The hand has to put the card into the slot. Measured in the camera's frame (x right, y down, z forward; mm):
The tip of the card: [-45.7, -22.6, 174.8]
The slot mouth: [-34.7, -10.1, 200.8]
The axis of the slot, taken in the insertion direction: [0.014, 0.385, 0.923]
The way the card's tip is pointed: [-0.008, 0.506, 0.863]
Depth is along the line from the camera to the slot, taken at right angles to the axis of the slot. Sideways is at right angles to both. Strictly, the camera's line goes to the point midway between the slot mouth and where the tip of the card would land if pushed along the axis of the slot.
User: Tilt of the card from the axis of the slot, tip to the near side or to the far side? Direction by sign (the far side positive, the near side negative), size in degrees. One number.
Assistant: -6
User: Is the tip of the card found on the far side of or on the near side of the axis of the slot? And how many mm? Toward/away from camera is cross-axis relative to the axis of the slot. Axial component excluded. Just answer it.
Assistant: Far side, 6.0 mm
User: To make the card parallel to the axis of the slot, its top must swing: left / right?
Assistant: Left
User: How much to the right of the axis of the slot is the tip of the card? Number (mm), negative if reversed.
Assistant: -8.8
